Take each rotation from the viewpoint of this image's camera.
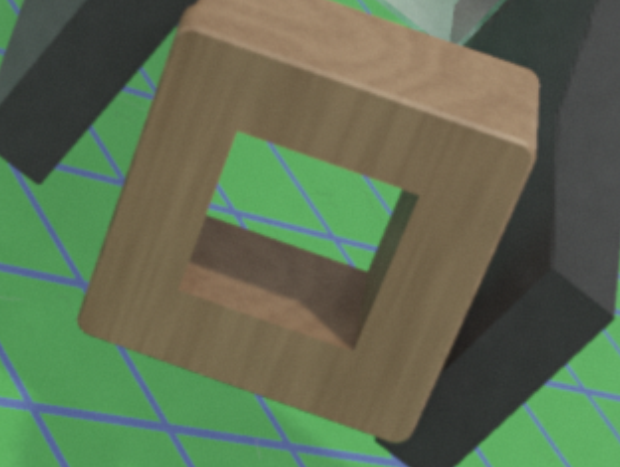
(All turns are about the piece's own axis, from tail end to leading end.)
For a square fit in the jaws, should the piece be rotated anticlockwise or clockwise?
clockwise
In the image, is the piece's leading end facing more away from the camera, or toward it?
toward
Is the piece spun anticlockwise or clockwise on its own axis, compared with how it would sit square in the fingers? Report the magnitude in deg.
20° anticlockwise
